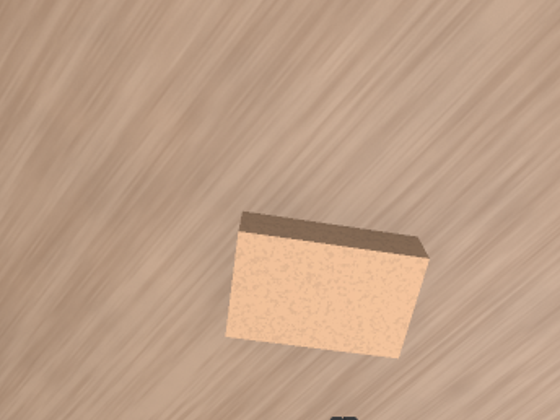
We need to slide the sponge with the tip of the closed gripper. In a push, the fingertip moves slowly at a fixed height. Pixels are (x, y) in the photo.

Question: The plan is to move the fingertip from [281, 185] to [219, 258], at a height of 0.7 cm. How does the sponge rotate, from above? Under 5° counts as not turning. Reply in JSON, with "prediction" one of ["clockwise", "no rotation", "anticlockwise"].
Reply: {"prediction": "anticlockwise"}
